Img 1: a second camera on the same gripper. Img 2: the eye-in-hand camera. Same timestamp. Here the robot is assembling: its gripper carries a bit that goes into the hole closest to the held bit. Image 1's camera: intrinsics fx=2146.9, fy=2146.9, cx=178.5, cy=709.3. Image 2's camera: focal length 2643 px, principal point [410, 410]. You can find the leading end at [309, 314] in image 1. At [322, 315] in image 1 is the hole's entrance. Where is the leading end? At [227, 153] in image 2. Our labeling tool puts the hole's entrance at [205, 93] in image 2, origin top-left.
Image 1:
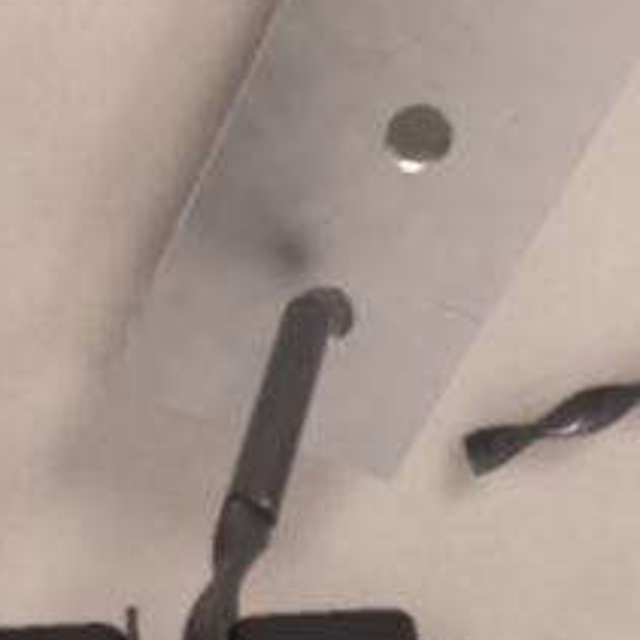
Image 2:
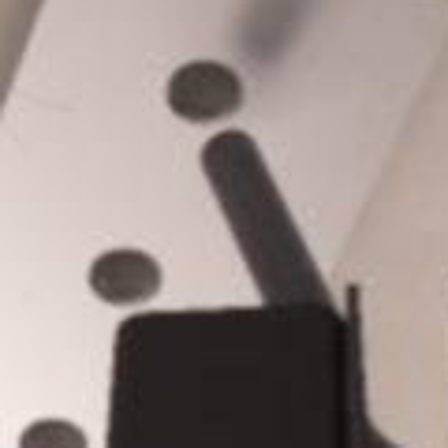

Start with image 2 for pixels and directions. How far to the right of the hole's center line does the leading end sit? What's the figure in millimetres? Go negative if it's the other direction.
2
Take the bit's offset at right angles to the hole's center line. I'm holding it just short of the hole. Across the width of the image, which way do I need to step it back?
To the left.
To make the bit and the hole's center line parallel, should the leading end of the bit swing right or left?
Right
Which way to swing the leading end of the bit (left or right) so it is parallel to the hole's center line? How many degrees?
12.6 degrees right
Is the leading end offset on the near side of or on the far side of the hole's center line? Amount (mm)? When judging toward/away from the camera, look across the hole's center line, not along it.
2 mm to the far side
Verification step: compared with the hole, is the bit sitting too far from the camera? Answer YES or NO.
YES
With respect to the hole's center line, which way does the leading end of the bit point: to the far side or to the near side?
Far side
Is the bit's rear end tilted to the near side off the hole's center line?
Yes
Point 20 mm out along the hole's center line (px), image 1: [337, 450]
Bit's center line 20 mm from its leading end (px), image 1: [263, 468]
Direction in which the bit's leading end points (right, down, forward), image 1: [0.22, -0.71, 0.67]
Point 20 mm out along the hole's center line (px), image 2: [204, 259]
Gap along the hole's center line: 4 mm
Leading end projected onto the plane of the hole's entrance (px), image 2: [227, 121]
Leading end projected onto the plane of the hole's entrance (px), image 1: [306, 289]
